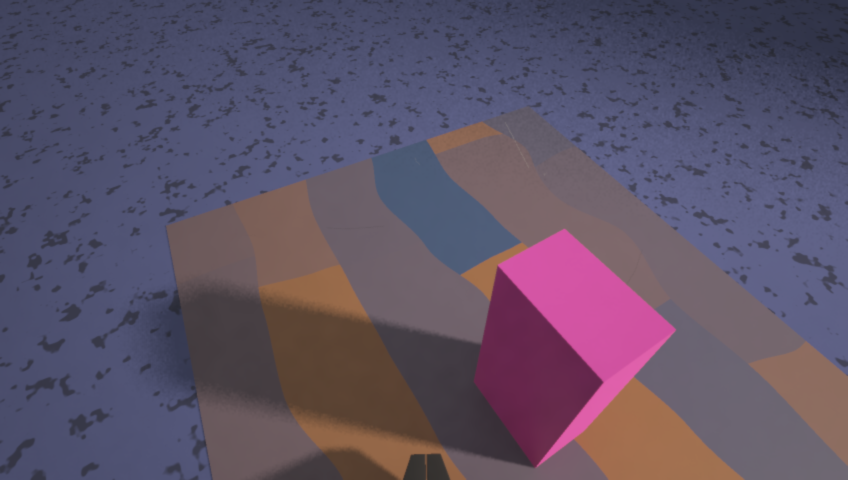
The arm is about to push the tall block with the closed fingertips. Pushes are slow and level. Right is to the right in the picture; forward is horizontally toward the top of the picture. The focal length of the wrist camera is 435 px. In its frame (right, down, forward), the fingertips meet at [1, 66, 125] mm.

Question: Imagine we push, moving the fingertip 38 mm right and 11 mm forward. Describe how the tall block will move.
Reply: It slides, and turns counterclockwise by about 30° (seen from above).
